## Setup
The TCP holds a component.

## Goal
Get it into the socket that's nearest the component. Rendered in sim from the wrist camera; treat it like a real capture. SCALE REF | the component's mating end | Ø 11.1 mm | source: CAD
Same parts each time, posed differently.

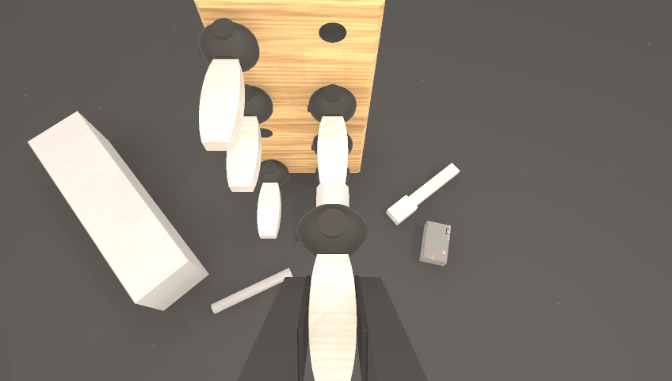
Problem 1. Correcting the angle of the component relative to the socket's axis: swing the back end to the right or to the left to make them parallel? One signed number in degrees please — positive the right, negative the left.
0

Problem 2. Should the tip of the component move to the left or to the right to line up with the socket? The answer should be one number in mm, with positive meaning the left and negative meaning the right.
0.0
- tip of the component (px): (332, 187)
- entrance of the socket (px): (332, 32)
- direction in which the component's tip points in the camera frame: [0.00, -0.92, 0.39]

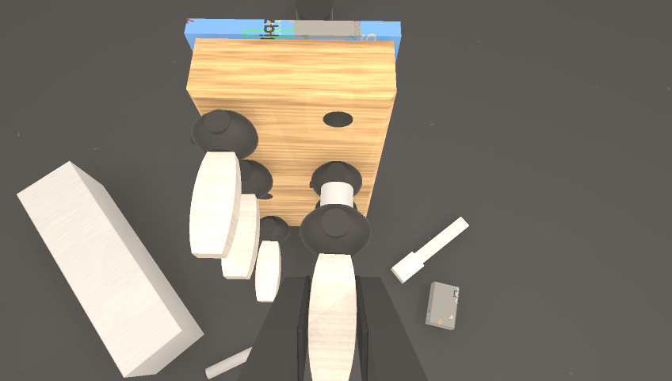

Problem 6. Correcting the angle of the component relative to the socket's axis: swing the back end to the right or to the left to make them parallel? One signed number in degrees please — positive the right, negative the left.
+1

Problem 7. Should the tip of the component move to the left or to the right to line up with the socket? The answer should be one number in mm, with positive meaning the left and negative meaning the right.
+0.1
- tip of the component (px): (337, 187)
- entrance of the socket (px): (338, 119)
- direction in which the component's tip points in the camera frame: [0.04, -0.92, 0.39]

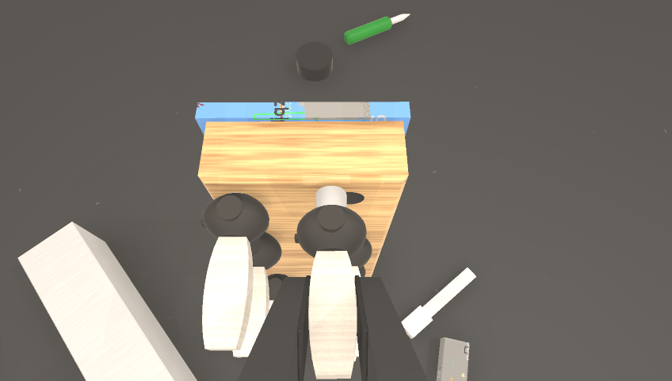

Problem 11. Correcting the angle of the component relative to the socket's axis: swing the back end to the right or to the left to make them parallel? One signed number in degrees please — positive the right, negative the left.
-1

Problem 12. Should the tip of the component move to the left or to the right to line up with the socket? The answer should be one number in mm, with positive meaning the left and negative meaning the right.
-6.6
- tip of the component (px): (331, 193)
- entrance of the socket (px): (349, 198)
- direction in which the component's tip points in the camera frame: [-0.01, -0.83, 0.56]

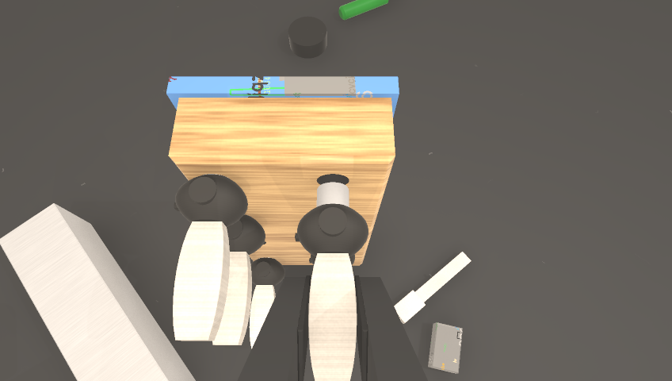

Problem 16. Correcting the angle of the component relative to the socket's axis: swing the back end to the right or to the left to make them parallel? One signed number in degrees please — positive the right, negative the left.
0

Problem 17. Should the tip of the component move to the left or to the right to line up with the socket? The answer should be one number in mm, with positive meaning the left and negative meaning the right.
0.0
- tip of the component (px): (332, 188)
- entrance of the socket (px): (332, 180)
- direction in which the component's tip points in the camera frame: [0.00, -0.90, 0.43]

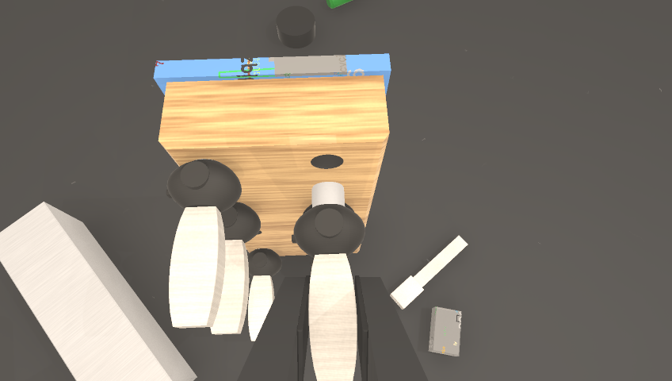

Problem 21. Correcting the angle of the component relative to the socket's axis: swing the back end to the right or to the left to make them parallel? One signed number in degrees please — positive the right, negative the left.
0

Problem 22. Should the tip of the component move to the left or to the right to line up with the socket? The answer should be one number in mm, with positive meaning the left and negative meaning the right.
-0.1
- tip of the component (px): (327, 187)
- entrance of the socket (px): (327, 161)
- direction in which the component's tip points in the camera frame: [-0.04, -0.92, 0.39]

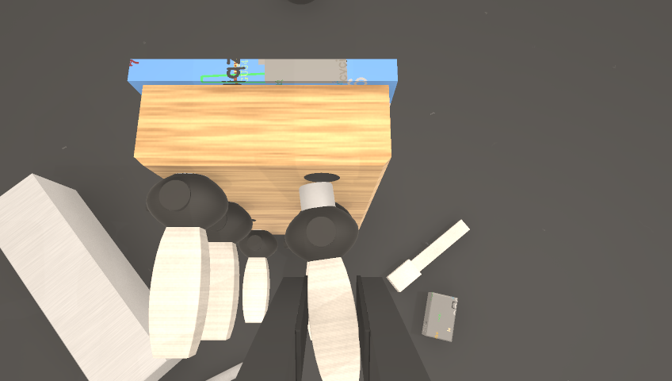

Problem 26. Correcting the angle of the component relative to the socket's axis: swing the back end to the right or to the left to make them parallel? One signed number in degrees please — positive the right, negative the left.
-8

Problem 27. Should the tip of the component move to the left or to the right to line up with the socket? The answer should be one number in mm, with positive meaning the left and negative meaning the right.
-2.0
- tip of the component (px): (315, 185)
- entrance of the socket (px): (321, 177)
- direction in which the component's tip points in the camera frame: [-0.14, -0.97, 0.20]
